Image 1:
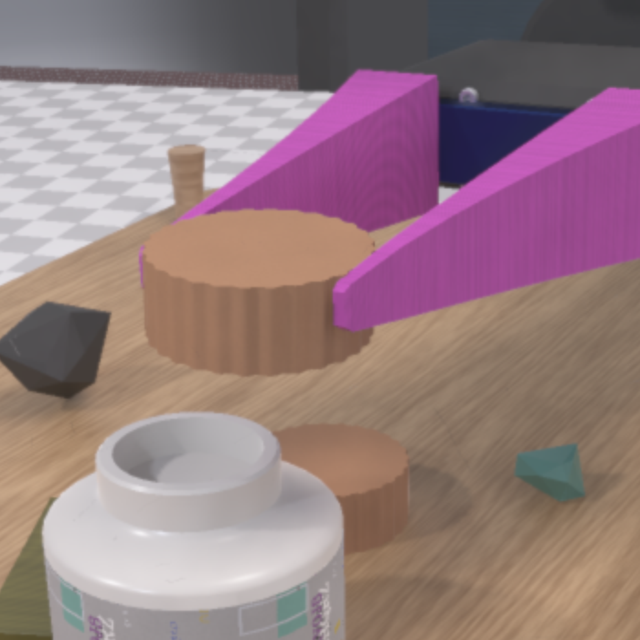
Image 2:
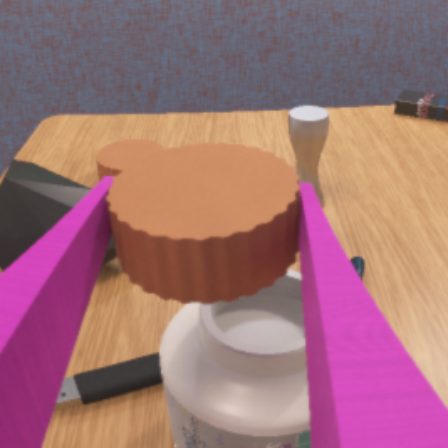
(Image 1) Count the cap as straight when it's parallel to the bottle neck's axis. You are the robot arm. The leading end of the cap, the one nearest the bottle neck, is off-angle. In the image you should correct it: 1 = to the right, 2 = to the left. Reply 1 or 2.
1
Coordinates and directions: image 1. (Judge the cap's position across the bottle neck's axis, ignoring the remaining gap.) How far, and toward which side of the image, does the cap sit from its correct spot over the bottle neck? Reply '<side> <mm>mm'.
right 15.9mm
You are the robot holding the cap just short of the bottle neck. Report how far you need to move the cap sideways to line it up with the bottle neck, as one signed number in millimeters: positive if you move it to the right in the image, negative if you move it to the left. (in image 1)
-15.9 mm
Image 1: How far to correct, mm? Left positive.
15.9 mm
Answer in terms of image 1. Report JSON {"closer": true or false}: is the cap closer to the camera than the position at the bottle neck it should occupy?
{"closer": true}
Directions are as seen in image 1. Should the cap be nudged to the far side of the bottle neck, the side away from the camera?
Yes
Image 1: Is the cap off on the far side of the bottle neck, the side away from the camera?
No
